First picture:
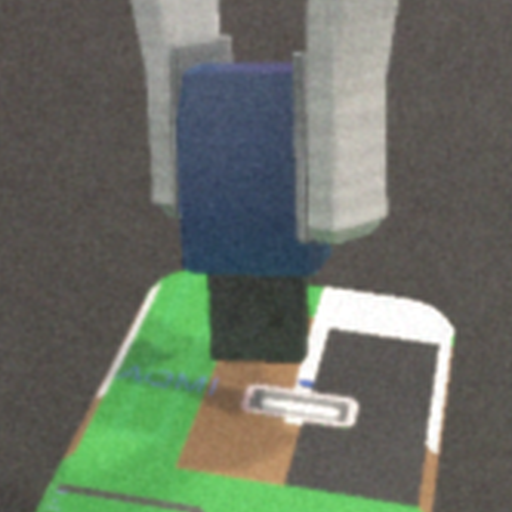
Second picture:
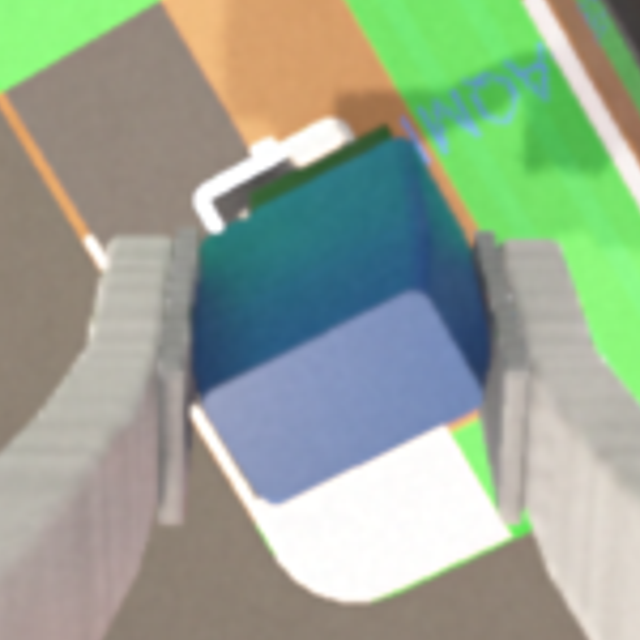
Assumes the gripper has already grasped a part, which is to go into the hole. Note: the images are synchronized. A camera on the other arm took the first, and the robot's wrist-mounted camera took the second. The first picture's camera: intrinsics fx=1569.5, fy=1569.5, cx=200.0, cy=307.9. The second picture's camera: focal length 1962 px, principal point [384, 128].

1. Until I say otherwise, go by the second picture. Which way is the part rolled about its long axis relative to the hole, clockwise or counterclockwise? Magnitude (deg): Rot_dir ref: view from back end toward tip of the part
clockwise, 3°
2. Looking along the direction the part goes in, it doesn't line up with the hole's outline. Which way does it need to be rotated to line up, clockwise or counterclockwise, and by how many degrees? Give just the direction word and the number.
counterclockwise 3
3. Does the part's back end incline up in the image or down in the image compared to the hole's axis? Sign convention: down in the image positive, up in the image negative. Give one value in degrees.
5
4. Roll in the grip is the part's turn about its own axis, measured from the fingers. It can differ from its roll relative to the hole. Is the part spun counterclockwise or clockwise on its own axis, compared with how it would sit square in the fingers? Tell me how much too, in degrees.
counterclockwise, 30°
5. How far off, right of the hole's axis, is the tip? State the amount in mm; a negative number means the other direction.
5
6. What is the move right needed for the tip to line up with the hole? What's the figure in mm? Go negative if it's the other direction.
-5
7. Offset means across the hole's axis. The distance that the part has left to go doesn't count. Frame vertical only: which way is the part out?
Toward the top
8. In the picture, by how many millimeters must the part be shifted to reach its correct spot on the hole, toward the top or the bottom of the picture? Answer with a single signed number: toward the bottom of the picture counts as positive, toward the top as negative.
+3 mm
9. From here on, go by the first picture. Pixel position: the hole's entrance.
[299, 405]
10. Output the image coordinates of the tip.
[260, 357]
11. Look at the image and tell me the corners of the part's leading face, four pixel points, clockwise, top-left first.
[218, 350], [310, 354], [304, 365], [209, 361]
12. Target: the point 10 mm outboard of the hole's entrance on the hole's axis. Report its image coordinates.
[306, 336]
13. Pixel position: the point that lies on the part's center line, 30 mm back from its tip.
[252, 120]
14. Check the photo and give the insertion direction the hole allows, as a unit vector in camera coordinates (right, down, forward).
[-0.06, 0.88, 0.47]
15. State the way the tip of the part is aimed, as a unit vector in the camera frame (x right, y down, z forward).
[0.04, 0.96, 0.27]
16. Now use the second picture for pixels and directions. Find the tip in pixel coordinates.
[330, 181]
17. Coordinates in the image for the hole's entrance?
[285, 190]
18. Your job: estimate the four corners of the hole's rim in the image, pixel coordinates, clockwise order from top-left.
[204, 198], [335, 127], [368, 182], [237, 252]
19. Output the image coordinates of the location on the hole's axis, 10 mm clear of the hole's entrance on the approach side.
[256, 226]
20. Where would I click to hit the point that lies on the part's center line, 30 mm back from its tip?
[340, 354]
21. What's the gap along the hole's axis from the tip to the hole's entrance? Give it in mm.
6 mm
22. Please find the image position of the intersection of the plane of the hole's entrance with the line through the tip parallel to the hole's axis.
[345, 161]
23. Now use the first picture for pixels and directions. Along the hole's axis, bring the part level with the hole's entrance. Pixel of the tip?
[256, 397]
